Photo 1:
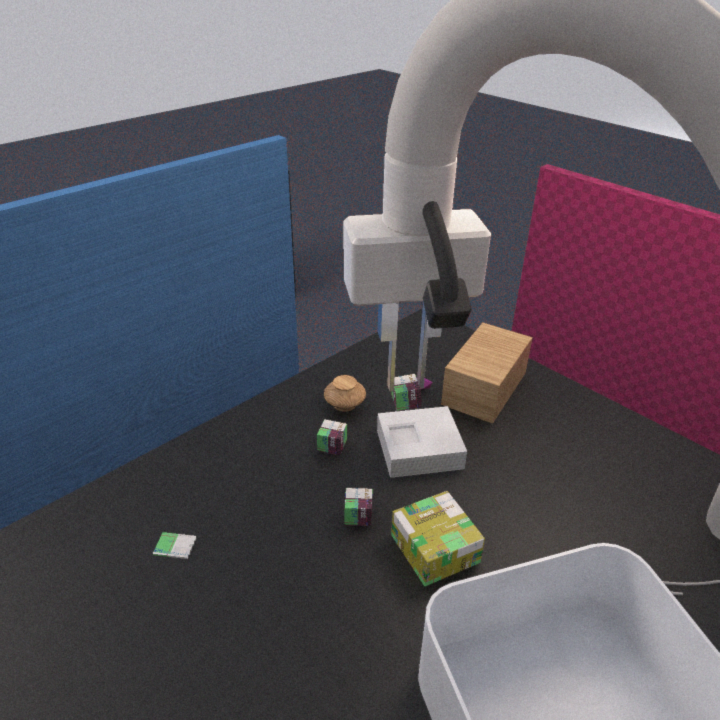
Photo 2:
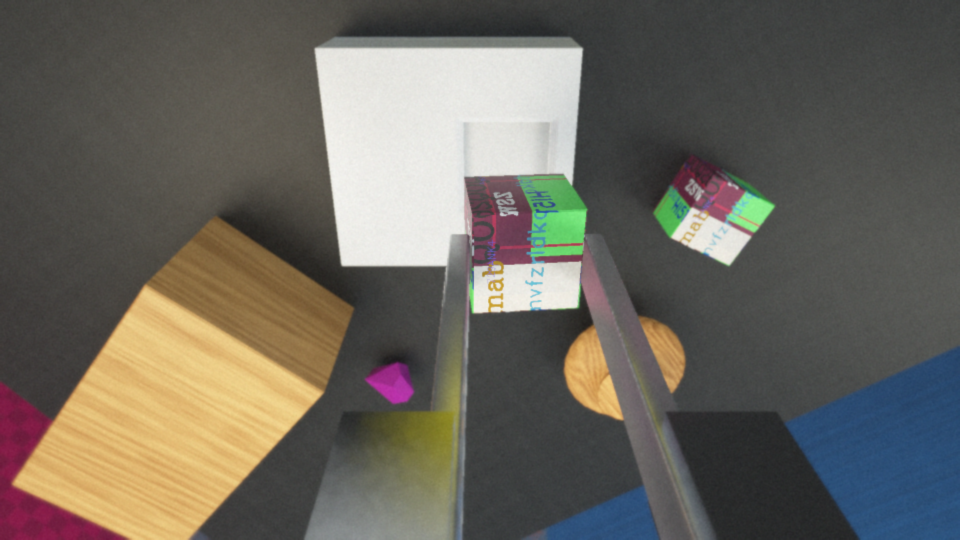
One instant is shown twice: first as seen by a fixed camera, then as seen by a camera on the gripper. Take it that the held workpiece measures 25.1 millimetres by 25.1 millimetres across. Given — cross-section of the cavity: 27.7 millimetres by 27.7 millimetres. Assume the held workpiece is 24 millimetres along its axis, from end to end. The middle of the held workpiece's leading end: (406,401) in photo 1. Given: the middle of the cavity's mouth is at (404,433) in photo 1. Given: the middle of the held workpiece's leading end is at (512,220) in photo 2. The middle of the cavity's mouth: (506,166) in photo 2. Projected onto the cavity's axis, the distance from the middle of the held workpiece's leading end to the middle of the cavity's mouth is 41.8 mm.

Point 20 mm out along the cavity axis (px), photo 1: (405,418)
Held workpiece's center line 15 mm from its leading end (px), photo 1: (405,390)
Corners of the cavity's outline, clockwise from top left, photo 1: (388,426), (414,423), (420,441), (394,443)
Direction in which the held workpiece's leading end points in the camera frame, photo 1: [0.09, 0.80, 0.59]
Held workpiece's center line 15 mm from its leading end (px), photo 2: (521,246)
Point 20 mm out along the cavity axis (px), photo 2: (509,188)
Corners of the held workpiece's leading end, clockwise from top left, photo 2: (463,176), (563,172), (556,261), (464,265)
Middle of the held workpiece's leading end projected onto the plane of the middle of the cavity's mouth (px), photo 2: (506,169)
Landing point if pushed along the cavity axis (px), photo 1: (404,432)
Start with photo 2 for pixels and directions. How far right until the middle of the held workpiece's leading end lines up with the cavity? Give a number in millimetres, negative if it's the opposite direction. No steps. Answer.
0
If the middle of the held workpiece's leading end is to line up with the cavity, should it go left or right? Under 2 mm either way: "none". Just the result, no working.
none
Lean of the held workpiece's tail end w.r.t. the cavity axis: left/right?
Right
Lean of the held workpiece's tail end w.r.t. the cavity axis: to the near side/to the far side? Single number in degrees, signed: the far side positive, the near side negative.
+1
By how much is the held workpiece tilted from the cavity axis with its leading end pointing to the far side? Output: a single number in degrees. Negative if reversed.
-1
